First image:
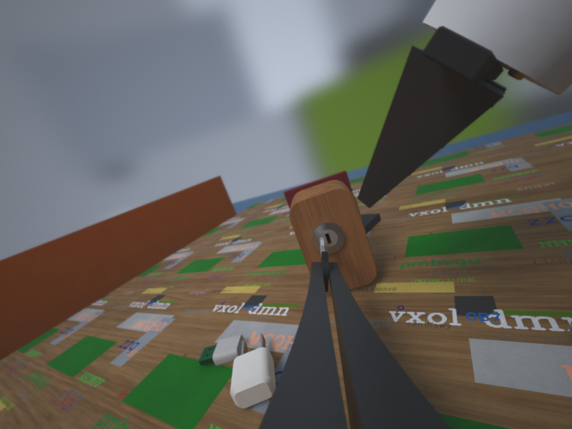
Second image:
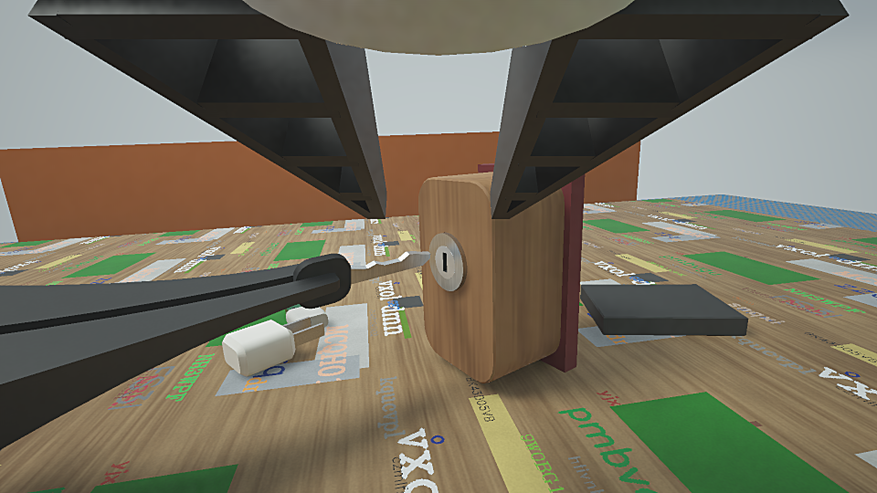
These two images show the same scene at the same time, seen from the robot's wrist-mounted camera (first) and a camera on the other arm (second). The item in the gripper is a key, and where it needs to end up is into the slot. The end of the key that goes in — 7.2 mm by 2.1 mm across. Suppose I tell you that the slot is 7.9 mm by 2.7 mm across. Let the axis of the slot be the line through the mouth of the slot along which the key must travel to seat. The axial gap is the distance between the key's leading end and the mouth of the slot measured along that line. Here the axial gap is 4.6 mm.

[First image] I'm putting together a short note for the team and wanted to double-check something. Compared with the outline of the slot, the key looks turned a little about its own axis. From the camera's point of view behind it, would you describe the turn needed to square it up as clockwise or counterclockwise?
Counterclockwise
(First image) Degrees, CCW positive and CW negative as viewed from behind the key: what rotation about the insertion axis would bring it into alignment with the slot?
19.5°
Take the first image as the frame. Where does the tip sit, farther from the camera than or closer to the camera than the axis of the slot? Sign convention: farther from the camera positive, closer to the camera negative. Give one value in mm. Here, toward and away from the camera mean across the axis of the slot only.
-2.4
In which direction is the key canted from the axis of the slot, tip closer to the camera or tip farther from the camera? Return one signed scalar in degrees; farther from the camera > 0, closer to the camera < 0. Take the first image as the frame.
-2.6
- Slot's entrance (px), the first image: (328, 238)
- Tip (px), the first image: (321, 238)
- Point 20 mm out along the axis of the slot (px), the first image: (330, 249)
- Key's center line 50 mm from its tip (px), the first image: (325, 278)
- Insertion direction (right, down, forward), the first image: [0.08, -0.27, 0.96]
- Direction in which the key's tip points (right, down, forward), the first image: [0.09, -0.32, 0.94]
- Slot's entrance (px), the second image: (444, 262)
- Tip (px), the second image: (428, 254)
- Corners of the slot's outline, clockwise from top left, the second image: (442, 252), (446, 253), (447, 272), (443, 271)
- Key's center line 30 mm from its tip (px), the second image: (357, 272)
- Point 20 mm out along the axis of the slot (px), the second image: (400, 272)
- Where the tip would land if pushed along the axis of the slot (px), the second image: (438, 252)
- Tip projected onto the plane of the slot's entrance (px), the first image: (321, 236)
